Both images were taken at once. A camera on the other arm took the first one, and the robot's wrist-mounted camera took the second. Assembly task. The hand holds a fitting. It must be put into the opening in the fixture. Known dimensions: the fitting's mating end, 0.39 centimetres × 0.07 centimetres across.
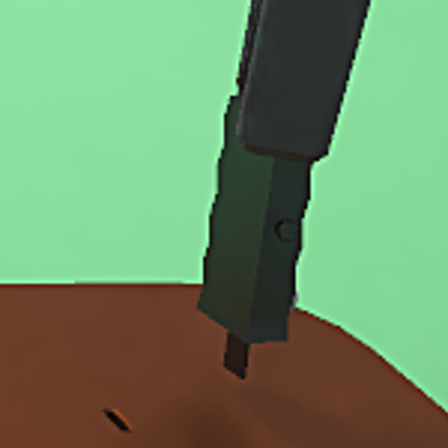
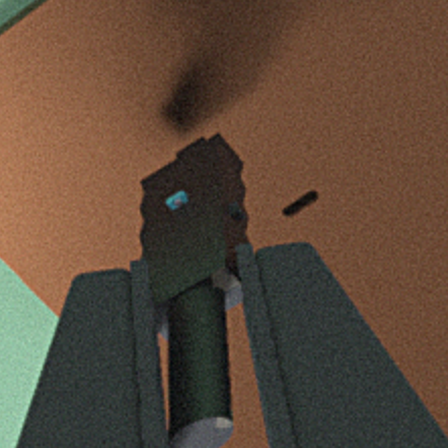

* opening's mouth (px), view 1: (118, 420)
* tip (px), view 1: (234, 372)
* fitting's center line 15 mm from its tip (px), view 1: (255, 232)
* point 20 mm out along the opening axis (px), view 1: (157, 234)
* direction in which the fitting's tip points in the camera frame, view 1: [-0.08, 0.96, 0.28]
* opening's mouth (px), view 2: (300, 204)
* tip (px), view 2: (190, 146)
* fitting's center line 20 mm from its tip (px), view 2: (194, 254)
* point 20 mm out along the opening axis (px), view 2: (333, 302)
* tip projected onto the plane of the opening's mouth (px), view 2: (188, 136)
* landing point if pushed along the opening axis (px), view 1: (229, 391)
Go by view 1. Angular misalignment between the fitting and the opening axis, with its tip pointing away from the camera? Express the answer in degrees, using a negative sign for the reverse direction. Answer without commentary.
-5.0
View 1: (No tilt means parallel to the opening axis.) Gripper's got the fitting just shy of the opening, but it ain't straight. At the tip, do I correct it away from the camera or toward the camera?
Away
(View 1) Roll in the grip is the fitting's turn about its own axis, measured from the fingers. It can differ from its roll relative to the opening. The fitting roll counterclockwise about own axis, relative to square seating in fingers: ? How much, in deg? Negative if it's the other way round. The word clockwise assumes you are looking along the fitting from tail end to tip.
+28.9
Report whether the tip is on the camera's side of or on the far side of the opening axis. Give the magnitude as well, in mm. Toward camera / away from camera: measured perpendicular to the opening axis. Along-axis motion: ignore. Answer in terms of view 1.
12 mm to the far side
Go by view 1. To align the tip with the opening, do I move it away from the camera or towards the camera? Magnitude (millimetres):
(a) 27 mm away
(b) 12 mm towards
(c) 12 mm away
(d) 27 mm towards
b
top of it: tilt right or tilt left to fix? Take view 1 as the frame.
right
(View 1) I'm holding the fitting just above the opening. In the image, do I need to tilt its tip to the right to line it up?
No
